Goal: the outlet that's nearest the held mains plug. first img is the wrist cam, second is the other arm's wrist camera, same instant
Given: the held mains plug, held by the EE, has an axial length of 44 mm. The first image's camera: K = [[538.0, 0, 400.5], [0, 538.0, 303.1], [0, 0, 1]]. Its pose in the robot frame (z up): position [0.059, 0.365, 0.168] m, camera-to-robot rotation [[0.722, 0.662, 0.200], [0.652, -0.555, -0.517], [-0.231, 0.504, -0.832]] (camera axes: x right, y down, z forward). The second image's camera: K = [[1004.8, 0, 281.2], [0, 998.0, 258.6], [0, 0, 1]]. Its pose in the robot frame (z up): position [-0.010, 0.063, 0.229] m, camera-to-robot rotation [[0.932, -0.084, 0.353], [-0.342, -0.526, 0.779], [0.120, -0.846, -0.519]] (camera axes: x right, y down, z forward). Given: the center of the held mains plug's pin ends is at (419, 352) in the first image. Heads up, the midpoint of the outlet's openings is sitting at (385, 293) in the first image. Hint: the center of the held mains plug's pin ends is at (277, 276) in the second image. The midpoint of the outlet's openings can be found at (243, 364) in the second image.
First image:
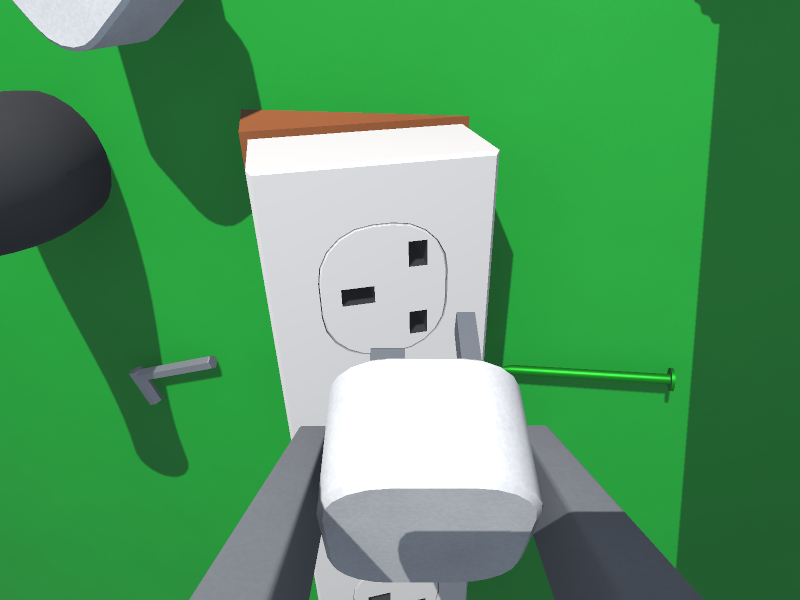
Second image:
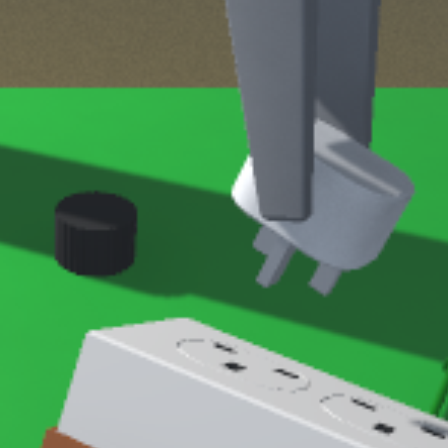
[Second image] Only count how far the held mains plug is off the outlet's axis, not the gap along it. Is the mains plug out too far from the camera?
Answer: Yes
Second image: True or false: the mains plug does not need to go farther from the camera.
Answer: True
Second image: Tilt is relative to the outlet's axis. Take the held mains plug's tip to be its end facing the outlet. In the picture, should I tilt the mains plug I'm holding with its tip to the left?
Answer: No
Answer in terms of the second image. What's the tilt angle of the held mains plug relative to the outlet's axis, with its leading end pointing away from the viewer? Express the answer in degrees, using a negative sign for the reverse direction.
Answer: 17
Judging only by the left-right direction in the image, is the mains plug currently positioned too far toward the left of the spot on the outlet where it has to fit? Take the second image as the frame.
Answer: No
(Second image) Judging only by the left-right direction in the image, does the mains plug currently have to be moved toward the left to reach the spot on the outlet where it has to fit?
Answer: Yes
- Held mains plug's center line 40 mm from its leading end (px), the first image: (426, 521)
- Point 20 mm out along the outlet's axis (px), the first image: (400, 332)
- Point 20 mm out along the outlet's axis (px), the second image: (263, 302)
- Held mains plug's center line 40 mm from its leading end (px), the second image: (337, 164)
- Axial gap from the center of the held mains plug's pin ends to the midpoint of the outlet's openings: 28.4 mm
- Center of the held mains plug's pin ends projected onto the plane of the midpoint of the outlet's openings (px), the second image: (249, 363)
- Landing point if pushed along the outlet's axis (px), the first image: (394, 293)
